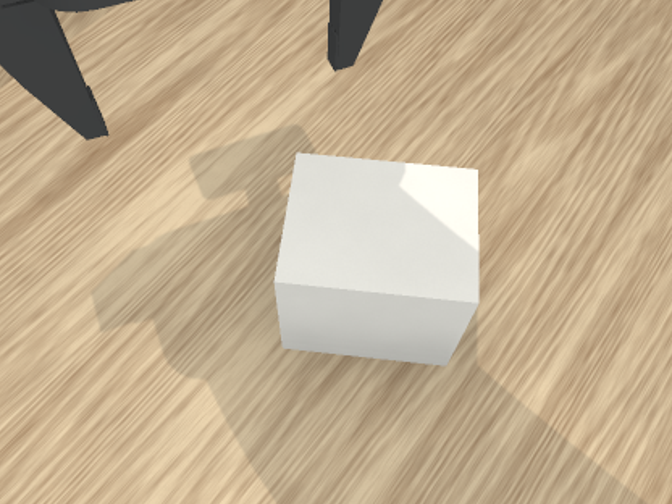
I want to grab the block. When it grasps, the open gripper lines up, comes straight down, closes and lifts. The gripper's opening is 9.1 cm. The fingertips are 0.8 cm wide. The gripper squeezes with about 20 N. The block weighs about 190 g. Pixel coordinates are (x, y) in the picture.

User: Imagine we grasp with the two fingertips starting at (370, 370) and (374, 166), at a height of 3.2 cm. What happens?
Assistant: It's held firmly, and lifts cleanly.
